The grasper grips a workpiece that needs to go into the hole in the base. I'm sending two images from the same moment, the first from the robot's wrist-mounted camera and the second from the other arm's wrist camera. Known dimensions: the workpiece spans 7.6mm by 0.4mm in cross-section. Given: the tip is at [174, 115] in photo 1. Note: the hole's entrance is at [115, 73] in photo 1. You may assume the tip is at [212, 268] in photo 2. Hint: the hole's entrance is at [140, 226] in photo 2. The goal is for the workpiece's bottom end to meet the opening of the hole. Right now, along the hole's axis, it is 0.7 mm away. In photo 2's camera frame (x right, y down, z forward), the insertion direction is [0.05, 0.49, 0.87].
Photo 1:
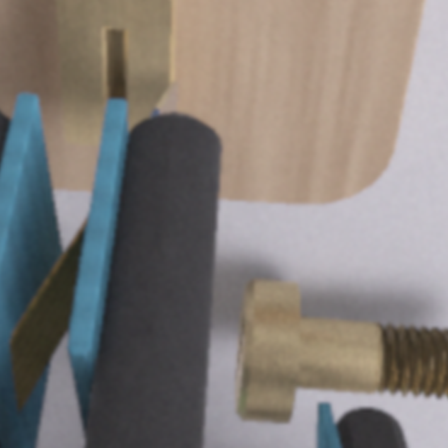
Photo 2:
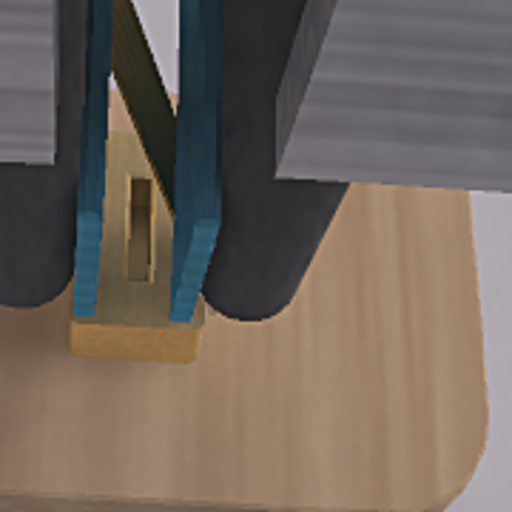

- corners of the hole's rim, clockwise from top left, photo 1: [105, 31], [124, 32], [125, 114], [107, 112]
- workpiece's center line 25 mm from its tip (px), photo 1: [41, 332]
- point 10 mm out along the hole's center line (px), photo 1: [99, 150]
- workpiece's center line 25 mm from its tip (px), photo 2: [128, 50]
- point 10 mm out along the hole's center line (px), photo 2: [149, 145]
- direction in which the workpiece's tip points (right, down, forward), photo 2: [0.33, 0.48, 0.81]
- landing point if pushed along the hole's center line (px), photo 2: [211, 273]
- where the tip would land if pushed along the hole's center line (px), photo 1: [175, 110]

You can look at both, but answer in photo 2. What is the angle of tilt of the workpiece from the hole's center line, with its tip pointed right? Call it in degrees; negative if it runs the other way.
16.5

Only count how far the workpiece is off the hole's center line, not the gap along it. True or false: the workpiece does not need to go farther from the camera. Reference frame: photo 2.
False

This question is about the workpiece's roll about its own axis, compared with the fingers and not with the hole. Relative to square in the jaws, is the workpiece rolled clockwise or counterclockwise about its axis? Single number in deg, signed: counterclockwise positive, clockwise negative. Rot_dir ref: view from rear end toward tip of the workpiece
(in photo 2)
0.1

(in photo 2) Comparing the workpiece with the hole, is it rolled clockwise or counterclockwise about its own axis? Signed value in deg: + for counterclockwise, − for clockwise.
0.0
